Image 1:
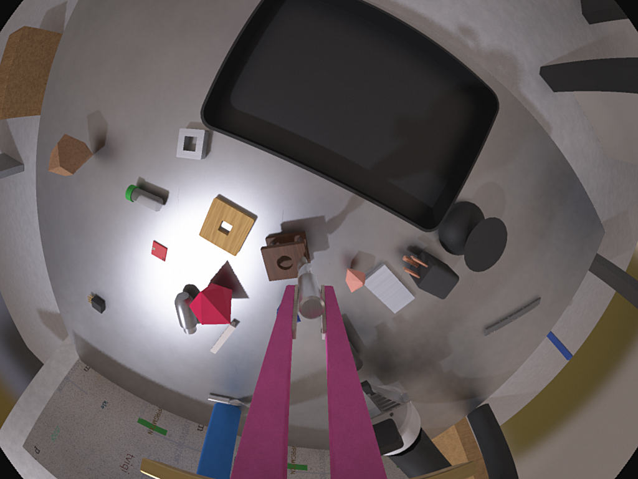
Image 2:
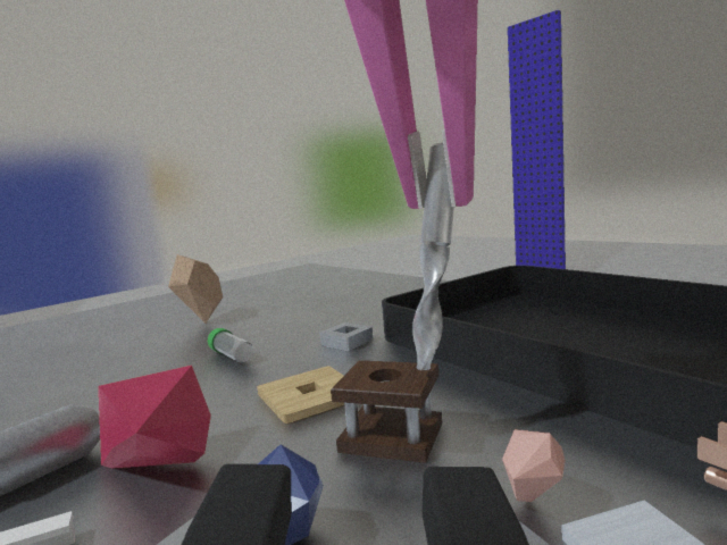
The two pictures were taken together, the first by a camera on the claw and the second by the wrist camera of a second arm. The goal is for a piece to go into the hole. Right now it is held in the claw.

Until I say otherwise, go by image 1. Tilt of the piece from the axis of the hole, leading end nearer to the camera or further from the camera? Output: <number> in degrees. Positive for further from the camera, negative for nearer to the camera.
15

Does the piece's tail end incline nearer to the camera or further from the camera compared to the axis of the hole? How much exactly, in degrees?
15 degrees nearer

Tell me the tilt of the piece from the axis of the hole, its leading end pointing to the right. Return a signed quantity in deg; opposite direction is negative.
-2

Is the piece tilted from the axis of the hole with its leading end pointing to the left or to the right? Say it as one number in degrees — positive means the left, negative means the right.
2

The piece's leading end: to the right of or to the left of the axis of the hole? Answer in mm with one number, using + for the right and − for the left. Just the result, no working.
15.5

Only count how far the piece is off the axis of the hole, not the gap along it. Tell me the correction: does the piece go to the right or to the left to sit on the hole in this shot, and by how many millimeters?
To the left, 15.5 millimeters

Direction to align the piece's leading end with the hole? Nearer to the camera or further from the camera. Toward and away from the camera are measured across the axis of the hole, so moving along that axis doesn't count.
Further
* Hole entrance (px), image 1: (284, 262)
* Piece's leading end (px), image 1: (304, 262)
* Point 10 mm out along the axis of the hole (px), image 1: (283, 268)
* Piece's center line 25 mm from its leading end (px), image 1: (305, 271)
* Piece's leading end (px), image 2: (423, 367)
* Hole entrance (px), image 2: (385, 375)
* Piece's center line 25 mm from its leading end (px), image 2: (429, 303)
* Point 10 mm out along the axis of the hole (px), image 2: (383, 351)
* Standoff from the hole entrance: 4.1 mm
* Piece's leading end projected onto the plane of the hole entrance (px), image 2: (424, 377)
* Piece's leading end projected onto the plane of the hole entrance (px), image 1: (304, 260)

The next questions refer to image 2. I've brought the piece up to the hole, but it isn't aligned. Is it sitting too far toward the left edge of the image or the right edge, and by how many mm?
The right edge, 15.4 mm

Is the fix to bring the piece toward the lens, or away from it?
Away from the lens, 5.1 mm.

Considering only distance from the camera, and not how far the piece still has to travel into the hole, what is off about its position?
It is too close to the camera
